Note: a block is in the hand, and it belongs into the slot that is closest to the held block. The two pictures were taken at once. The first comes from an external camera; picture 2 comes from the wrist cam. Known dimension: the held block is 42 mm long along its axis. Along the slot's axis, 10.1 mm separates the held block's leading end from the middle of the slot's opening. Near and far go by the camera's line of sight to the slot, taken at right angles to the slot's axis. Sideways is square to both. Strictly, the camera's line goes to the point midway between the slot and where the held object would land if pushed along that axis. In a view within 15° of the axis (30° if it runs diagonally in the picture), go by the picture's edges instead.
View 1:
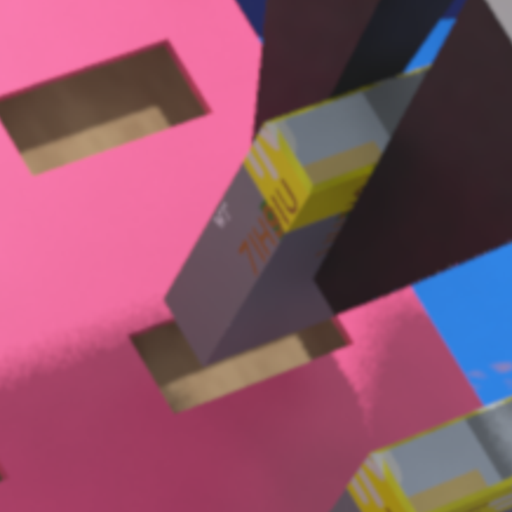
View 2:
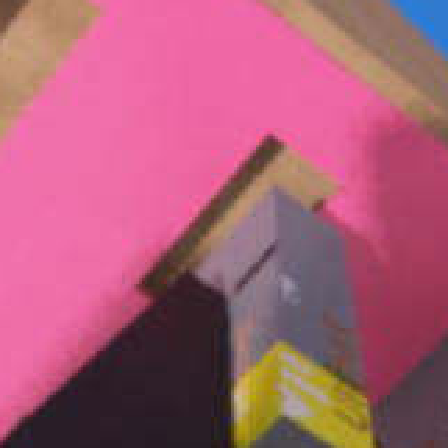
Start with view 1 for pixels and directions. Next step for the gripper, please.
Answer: It's lined up and straight, so push it straight in.
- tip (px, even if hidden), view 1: [267, 303]
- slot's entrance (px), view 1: [241, 339]
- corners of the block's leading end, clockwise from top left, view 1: [168, 304], [329, 244], [365, 301], [203, 363]
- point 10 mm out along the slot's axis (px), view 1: [266, 299]
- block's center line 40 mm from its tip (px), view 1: [373, 132]
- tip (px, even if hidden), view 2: [238, 282]
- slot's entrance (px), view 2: [237, 239]
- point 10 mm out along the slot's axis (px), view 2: [235, 279]
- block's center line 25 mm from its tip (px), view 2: [235, 410]
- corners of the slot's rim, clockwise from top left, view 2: [269, 132], [344, 188], [207, 338], [132, 288]
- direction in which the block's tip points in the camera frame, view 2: [-0.03, -0.41, 0.91]
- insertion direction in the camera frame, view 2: [-0.03, -0.41, 0.91]
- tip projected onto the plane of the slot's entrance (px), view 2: [239, 242]
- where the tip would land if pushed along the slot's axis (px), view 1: [242, 343]
